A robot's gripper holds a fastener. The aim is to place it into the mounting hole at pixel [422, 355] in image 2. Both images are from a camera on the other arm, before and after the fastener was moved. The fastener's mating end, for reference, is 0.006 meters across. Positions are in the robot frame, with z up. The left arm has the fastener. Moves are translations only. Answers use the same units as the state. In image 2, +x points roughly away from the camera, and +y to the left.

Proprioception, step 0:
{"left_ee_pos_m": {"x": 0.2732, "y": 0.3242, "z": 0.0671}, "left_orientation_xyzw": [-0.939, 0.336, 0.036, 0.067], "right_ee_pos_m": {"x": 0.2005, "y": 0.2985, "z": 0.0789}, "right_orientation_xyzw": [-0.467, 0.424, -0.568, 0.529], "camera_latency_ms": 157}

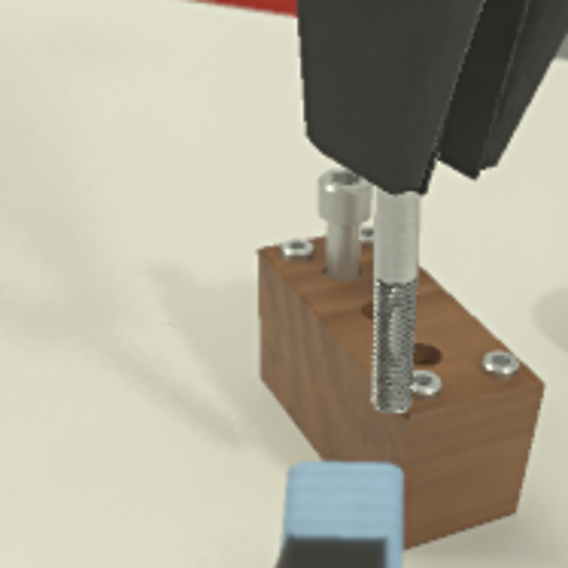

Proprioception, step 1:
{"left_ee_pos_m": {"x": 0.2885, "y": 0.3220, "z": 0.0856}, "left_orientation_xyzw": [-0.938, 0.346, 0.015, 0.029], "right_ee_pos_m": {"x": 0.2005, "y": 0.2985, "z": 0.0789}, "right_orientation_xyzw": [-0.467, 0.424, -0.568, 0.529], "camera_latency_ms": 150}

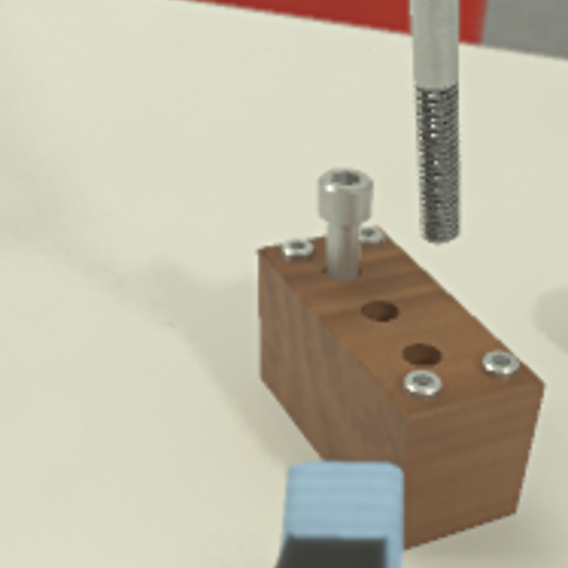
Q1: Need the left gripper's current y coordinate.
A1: 0.3220 m
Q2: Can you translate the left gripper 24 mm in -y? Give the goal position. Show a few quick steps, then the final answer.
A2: Now at {"x": 0.2885, "y": 0.3220, "z": 0.0856}
Move by {"x": 0.0000, "y": -0.0240, "z": 0.0000}
x: 0.2885 + 0.0000 = 0.2885
y: 0.3220 - 0.0240 = 0.2980
z: 0.0856 + 0.0000 = 0.0856
So: {"x": 0.2885, "y": 0.2980, "z": 0.0856}
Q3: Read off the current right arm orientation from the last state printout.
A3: [-0.467, 0.424, -0.568, 0.529]
